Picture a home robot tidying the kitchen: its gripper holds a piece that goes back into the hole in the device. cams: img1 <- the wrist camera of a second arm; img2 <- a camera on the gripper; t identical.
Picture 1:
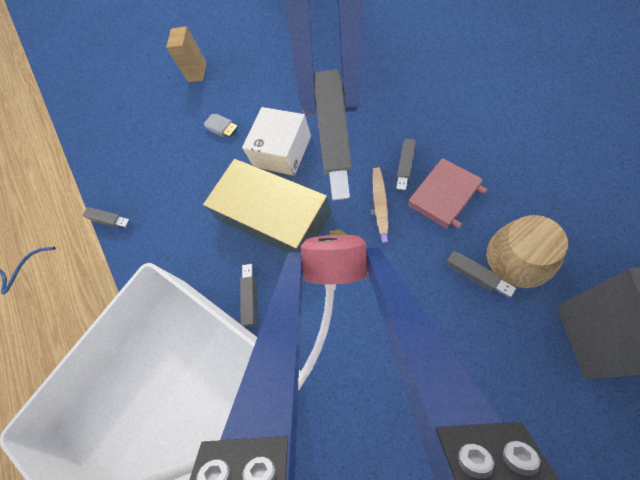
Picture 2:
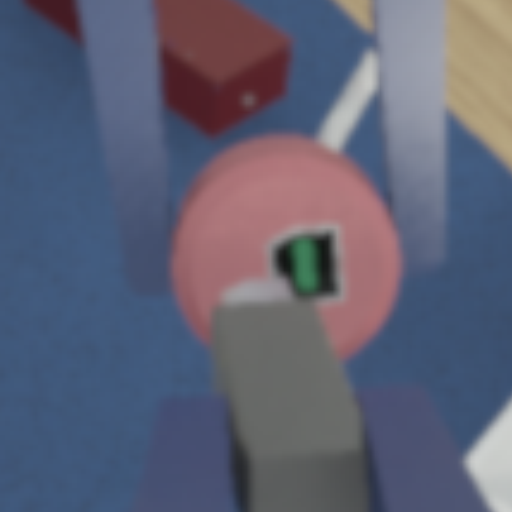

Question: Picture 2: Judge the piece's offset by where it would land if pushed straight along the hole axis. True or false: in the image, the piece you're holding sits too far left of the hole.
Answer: True
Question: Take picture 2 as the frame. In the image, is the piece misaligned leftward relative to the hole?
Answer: Yes
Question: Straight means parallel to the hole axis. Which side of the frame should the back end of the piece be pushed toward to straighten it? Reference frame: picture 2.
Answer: Left
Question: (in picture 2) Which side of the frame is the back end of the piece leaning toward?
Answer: Right
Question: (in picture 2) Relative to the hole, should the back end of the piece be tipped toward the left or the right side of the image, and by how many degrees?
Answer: Toward the left side, 4 degrees
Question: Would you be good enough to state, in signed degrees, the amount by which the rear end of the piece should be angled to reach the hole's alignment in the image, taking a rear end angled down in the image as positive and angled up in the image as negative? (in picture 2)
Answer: -4°
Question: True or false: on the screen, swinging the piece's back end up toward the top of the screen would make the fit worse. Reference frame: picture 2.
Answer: False
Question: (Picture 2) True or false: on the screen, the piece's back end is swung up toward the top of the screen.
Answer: False
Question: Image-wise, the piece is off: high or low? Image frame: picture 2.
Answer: Low
